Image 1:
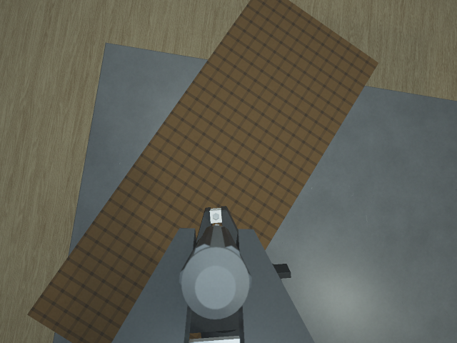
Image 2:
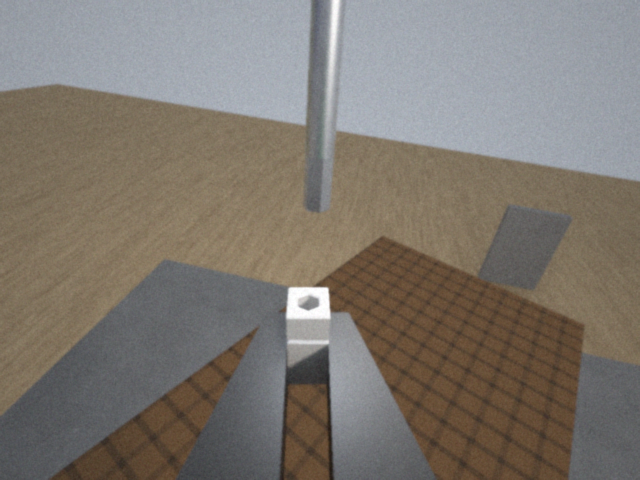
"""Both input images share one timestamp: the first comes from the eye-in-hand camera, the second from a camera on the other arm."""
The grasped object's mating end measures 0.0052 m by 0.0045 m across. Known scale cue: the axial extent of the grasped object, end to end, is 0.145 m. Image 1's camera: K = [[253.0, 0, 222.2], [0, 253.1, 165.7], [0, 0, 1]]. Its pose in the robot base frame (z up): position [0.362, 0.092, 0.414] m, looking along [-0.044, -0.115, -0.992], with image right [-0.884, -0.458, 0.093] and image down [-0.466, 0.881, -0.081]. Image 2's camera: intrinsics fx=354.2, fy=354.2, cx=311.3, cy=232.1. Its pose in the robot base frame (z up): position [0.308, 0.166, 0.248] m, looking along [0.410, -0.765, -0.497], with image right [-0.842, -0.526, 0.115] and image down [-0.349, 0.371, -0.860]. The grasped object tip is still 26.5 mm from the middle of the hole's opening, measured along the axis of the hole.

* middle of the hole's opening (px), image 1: [215, 216]
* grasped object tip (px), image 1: [216, 227]
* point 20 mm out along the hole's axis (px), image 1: [214, 219]
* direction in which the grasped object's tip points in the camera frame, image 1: [-0.02, 0.16, 0.99]
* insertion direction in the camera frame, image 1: [0.01, 0.08, 1.00]
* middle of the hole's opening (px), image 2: [308, 301]
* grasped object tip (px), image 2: [316, 208]
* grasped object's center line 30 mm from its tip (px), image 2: [327, 23]
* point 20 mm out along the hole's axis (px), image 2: [308, 226]
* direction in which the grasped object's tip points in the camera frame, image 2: [-0.05, 0.90, 0.43]
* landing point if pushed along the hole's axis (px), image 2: [314, 315]
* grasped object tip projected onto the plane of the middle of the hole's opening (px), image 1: [217, 222]
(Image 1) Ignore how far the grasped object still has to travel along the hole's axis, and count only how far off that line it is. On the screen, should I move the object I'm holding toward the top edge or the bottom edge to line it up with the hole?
top
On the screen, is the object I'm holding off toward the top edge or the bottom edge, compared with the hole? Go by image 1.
bottom
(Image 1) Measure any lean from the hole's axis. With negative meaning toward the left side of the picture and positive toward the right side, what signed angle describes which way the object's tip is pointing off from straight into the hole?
-2°
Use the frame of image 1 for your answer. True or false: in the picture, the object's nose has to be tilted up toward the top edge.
True
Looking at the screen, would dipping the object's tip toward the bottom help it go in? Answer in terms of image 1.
No
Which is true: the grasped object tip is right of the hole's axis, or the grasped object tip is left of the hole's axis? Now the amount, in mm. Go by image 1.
right, 1.7 mm
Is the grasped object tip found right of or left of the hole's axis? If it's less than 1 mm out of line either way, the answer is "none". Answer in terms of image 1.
right
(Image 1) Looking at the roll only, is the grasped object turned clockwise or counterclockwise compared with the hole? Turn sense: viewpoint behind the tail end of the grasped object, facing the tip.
counterclockwise
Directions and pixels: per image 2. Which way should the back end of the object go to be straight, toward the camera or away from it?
Toward the camera, by 4°.
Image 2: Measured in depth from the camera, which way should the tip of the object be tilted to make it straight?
Away from the camera
